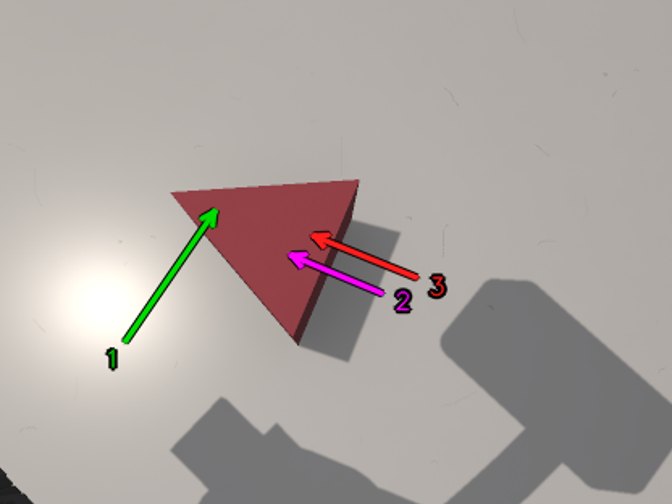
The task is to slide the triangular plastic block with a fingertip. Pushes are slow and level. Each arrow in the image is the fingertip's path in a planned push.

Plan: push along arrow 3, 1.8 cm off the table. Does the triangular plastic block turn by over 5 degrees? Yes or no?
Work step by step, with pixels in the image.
The push goes from (416, 277) to (314, 236).
In the image, it goes mostly left.
The center of mass is at (279, 251).
The push's line passes above the center of mass.
Pushing left, above the center of mass, turns it counterclockwise.
Answer: Yes
